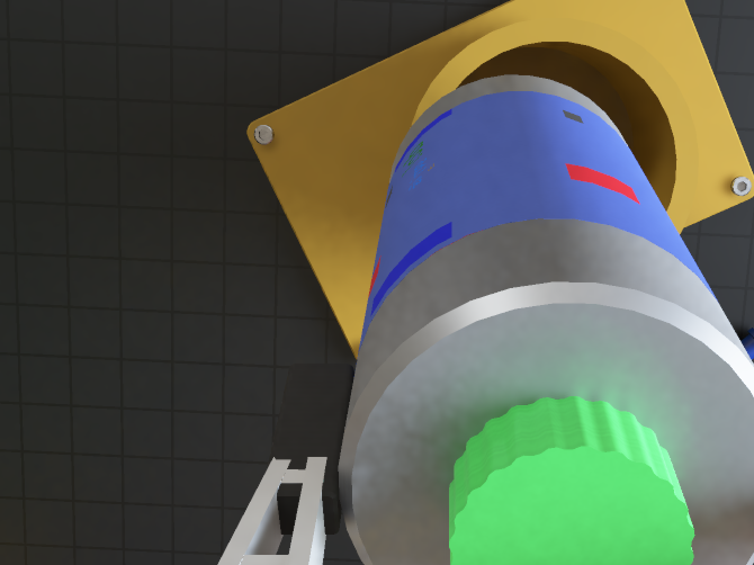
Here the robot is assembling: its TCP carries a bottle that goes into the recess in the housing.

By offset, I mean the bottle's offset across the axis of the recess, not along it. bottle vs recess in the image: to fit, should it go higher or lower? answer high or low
high

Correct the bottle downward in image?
No

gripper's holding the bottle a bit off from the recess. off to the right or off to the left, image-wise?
to the left

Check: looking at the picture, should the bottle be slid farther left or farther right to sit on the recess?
Farther right

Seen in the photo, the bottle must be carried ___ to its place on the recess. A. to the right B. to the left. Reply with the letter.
A

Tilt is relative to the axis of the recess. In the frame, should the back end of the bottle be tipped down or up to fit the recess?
up
